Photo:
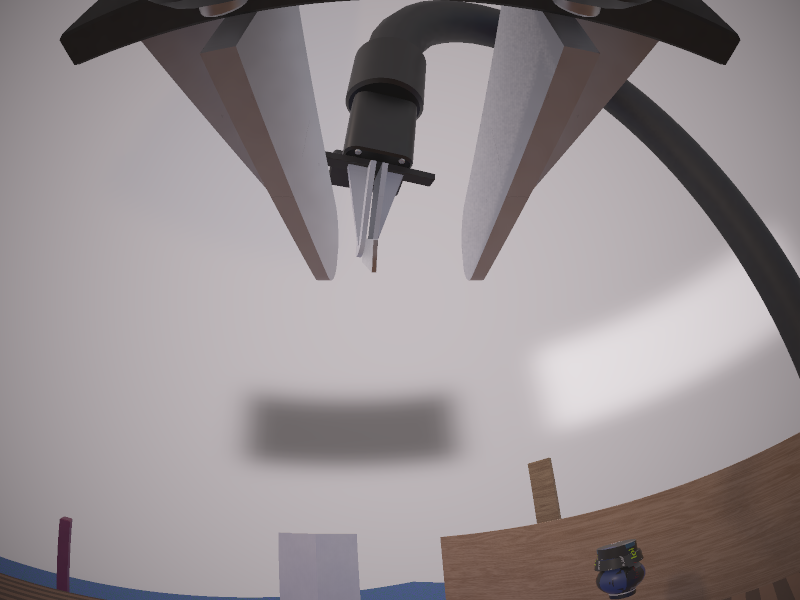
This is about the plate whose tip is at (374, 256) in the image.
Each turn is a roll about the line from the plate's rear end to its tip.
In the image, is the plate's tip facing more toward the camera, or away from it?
toward
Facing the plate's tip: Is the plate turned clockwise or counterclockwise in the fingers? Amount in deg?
counterclockwise, 7.3°
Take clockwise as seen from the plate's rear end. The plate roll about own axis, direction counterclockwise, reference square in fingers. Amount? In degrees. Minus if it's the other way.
-7.3
